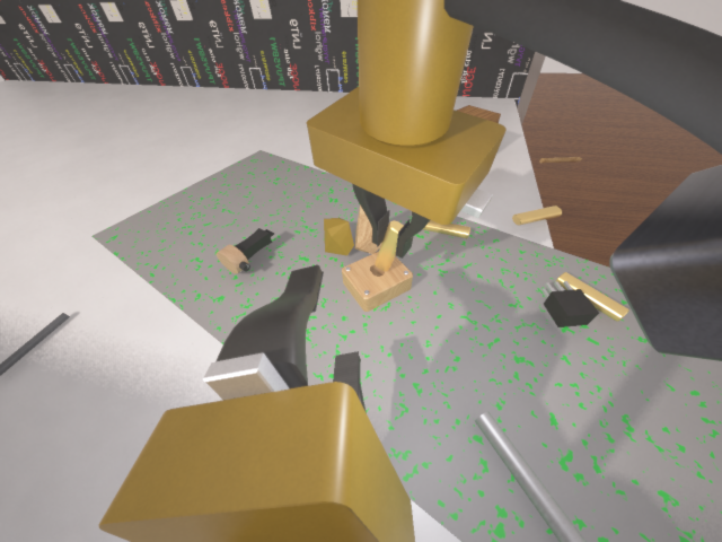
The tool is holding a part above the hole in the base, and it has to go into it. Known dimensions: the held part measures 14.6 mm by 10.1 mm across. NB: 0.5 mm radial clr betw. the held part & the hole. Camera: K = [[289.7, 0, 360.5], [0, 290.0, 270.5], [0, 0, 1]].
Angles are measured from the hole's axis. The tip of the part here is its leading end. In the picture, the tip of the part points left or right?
left
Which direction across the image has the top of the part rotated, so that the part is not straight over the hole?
Right
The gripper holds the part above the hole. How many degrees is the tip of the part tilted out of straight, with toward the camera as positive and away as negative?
-9°
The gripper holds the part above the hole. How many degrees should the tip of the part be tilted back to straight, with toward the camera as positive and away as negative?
+9°
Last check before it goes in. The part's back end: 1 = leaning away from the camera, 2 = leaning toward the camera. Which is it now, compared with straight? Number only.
2
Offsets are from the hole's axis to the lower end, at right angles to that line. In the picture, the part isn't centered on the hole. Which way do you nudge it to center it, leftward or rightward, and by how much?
Leftward, 4.5 mm
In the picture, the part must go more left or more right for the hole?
More left
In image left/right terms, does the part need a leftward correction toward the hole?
Yes
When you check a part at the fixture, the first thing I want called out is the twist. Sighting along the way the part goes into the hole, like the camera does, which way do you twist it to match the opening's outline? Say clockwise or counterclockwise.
clockwise
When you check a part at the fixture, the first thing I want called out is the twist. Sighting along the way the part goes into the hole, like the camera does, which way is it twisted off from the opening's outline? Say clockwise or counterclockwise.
counterclockwise
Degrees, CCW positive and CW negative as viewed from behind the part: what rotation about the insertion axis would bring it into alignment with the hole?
-23°
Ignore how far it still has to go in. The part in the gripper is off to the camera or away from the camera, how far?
Away from the camera, 3.4 mm.
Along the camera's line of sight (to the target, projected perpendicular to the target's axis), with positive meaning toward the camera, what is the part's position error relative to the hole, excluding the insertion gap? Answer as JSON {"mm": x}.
{"mm": -3.4}
